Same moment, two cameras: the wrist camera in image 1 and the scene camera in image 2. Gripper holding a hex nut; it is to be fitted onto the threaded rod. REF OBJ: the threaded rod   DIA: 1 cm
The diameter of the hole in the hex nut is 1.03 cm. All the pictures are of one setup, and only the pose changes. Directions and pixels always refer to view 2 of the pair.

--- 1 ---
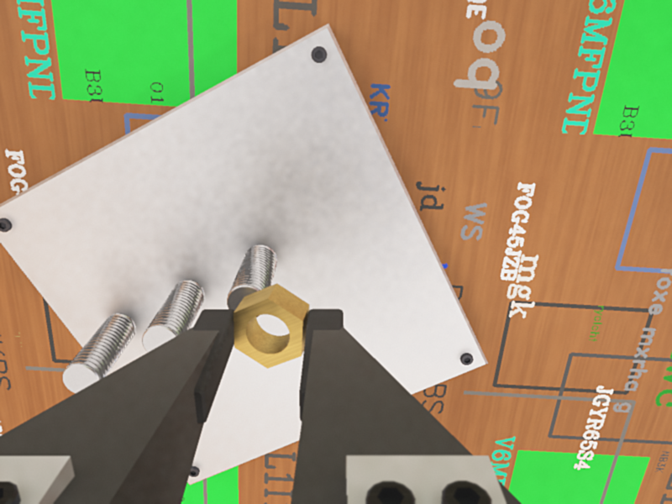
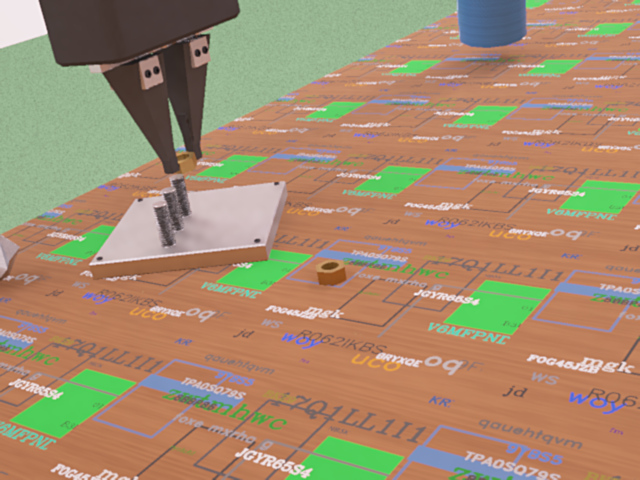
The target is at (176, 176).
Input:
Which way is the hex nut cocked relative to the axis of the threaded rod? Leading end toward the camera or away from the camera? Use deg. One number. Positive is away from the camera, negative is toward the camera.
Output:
6
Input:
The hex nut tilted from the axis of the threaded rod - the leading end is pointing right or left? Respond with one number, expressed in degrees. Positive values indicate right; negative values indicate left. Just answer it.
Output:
5
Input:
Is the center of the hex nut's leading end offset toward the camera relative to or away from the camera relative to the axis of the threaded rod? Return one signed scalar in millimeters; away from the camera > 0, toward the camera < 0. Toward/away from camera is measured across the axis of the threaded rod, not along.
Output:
4
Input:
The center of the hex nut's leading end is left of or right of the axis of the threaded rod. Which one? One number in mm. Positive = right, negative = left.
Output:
7
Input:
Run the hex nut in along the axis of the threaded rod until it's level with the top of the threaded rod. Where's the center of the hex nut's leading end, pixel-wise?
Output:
(186, 172)

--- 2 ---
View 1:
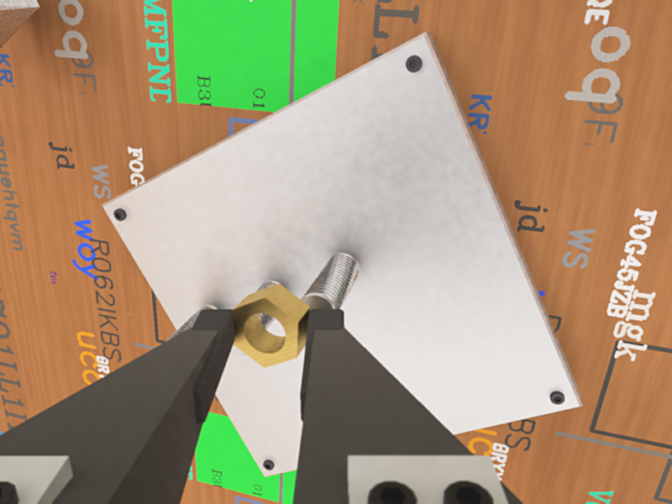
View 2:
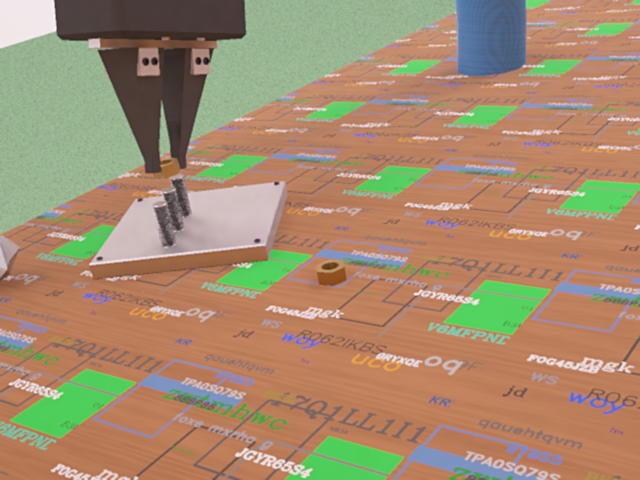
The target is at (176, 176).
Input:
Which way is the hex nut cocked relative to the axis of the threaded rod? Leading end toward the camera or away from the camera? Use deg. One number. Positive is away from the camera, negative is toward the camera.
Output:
1
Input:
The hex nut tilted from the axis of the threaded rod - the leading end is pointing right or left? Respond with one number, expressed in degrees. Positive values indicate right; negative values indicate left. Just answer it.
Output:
2
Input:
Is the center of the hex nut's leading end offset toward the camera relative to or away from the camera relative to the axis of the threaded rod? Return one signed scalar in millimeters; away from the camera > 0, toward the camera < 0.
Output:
-6
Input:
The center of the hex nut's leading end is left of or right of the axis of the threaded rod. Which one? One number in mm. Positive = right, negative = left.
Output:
-5
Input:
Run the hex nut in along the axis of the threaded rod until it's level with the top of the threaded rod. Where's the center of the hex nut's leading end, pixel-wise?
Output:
(169, 180)

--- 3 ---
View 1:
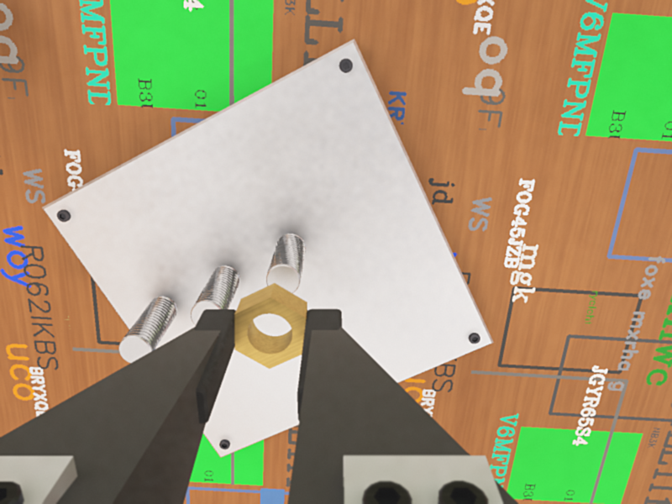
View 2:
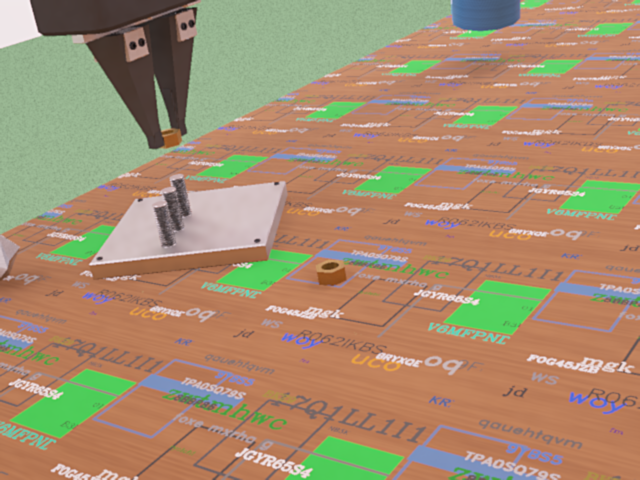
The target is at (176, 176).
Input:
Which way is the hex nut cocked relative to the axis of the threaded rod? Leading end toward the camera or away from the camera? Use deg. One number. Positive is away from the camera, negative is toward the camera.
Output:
0
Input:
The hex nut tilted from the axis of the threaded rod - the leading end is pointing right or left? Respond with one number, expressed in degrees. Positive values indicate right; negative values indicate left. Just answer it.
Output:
0
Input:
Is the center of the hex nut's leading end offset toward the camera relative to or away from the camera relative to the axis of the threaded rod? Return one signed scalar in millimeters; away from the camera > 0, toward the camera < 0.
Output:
0
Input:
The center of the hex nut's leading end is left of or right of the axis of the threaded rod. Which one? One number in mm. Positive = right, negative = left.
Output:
0
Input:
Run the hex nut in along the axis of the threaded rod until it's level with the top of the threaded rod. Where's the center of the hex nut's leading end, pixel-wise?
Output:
(176, 176)

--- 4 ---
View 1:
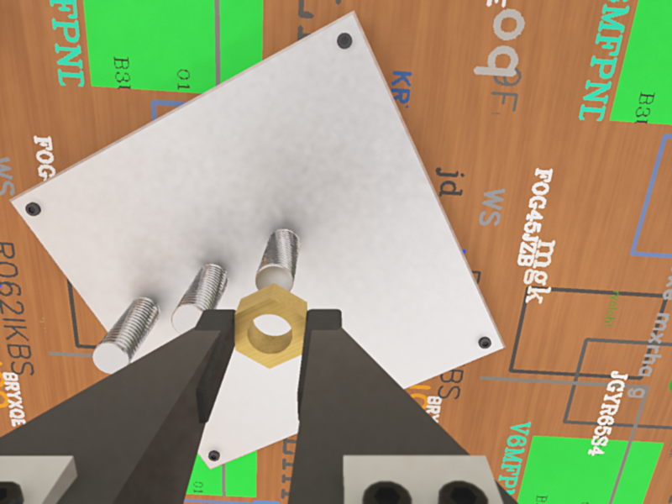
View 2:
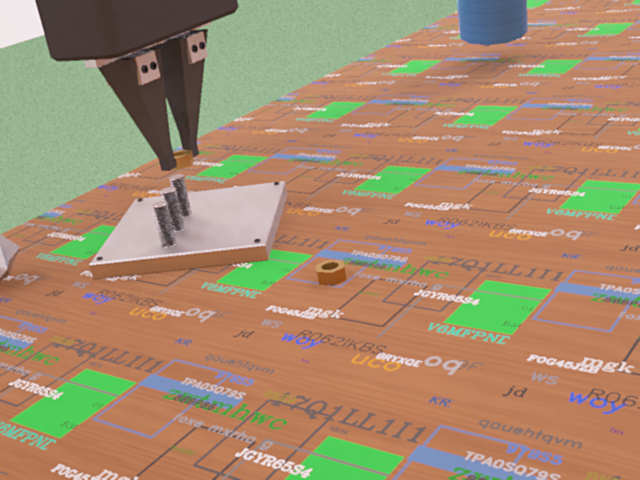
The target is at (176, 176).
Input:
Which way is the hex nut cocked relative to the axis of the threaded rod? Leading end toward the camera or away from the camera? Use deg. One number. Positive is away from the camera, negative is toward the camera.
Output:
0
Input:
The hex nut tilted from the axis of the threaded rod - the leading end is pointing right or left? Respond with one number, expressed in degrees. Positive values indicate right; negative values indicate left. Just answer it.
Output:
0
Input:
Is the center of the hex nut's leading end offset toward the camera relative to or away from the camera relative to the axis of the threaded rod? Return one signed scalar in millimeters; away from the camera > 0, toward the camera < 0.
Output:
-3
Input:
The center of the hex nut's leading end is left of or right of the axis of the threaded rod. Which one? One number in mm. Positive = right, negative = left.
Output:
5
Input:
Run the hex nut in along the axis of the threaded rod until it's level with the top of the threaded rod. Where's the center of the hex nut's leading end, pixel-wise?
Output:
(183, 176)

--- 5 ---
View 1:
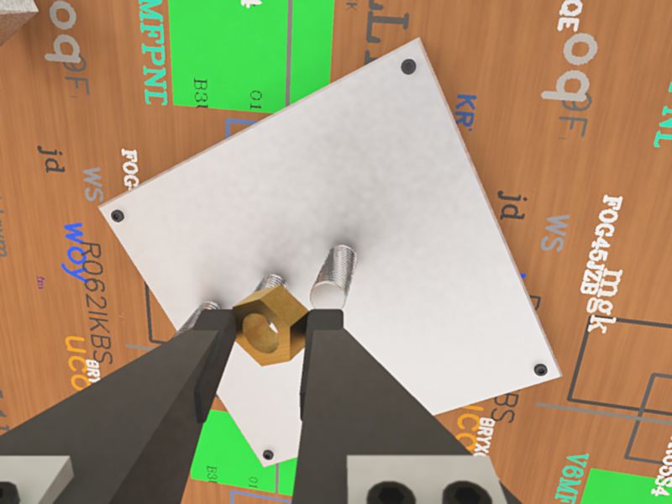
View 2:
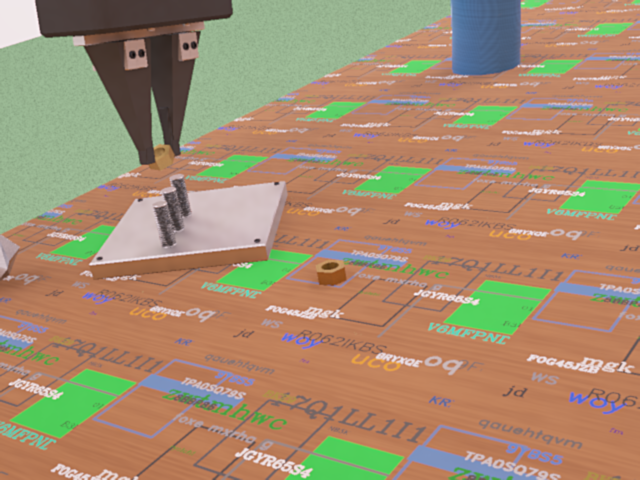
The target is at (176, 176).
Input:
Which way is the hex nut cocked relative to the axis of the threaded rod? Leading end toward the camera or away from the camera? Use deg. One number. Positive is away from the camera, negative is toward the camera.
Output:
17
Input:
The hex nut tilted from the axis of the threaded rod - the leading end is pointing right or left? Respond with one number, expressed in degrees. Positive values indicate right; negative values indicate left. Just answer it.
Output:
12
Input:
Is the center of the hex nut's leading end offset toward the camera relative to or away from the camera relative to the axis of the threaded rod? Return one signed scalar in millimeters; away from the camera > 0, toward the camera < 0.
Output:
-6
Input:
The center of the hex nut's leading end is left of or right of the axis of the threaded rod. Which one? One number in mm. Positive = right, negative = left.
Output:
-7
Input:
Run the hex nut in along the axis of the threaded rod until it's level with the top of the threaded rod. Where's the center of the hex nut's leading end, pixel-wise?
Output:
(167, 181)
